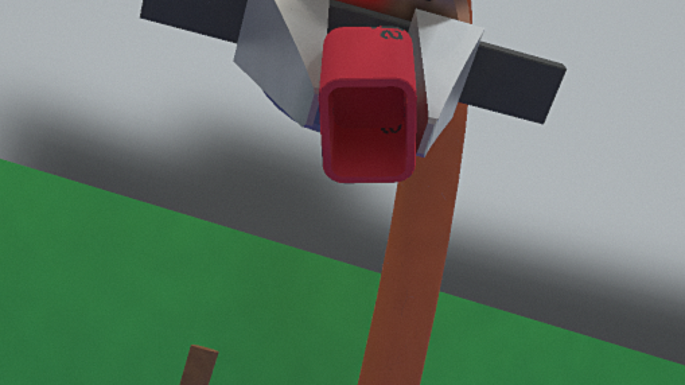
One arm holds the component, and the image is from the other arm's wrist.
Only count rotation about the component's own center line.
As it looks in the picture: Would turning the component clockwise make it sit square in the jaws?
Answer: yes

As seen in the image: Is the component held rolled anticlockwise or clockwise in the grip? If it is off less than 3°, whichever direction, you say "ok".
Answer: anticlockwise

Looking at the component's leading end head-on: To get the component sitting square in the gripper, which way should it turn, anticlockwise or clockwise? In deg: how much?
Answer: clockwise, 18°
